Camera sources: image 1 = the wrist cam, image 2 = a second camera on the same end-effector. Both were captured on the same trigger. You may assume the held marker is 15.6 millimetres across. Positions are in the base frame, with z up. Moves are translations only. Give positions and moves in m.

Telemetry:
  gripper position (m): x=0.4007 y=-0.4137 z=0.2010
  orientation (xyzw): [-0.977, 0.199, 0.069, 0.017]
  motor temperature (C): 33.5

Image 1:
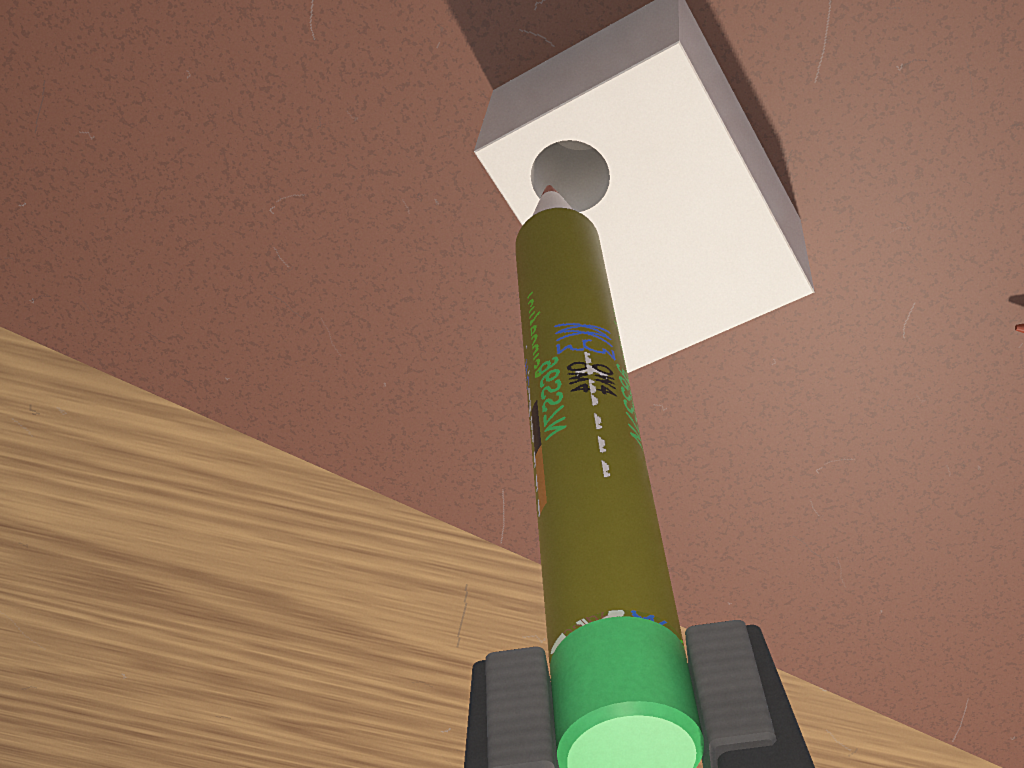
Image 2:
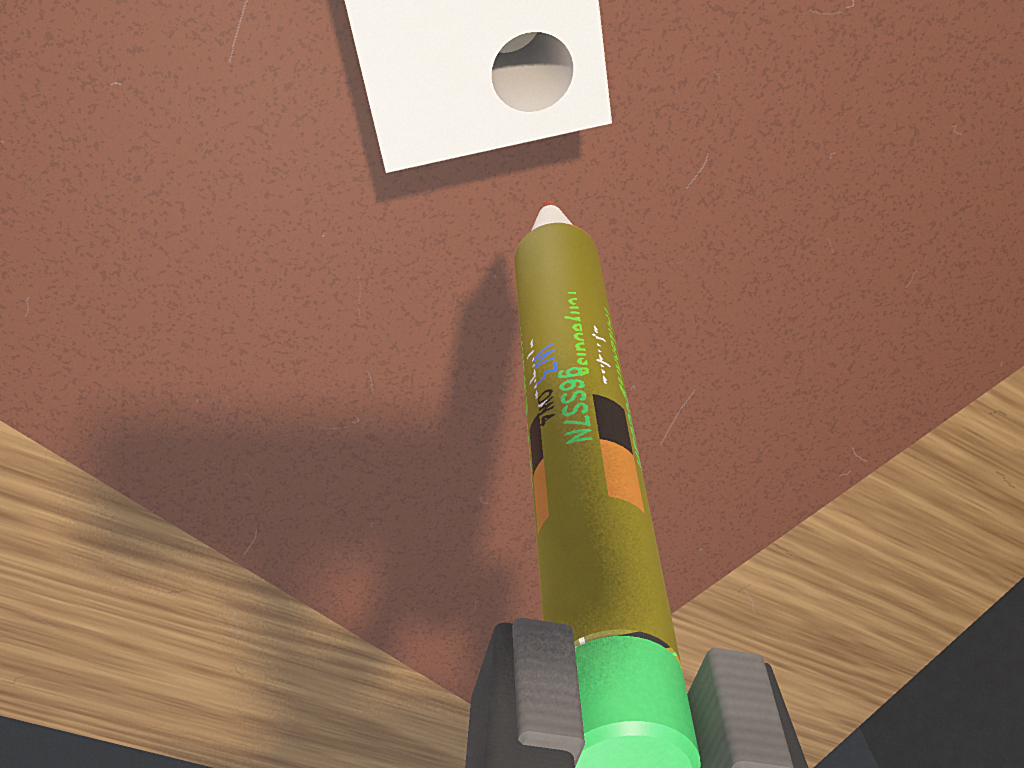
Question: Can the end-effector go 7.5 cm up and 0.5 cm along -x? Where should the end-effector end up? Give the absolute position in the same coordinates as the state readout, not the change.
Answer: x=0.3957 y=-0.4137 z=0.2760
